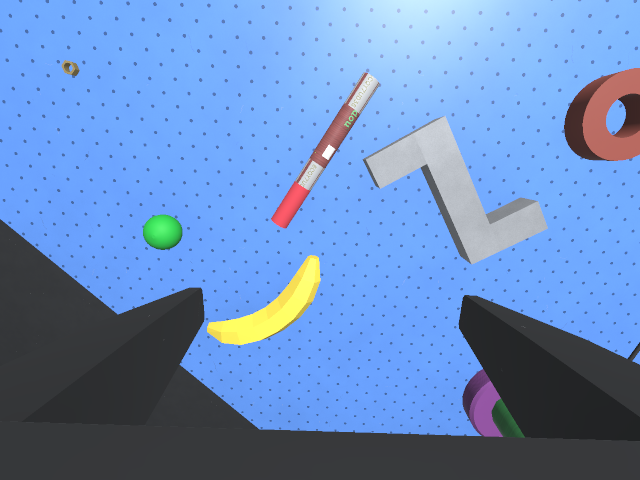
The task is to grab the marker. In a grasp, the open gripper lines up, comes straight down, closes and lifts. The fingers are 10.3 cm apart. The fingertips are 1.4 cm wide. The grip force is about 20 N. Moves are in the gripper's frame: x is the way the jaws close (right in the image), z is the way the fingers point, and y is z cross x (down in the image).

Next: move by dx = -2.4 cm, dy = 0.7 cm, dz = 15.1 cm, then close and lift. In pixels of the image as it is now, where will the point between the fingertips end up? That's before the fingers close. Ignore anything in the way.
(300, 231)

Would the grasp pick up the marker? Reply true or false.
false

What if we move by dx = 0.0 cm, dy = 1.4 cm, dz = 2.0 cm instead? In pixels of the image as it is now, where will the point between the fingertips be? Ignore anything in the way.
(329, 314)

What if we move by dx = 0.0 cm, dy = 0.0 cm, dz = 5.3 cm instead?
(329, 262)

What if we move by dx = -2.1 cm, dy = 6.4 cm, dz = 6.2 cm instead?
(294, 349)

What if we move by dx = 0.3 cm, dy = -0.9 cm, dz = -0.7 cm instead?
(341, 295)
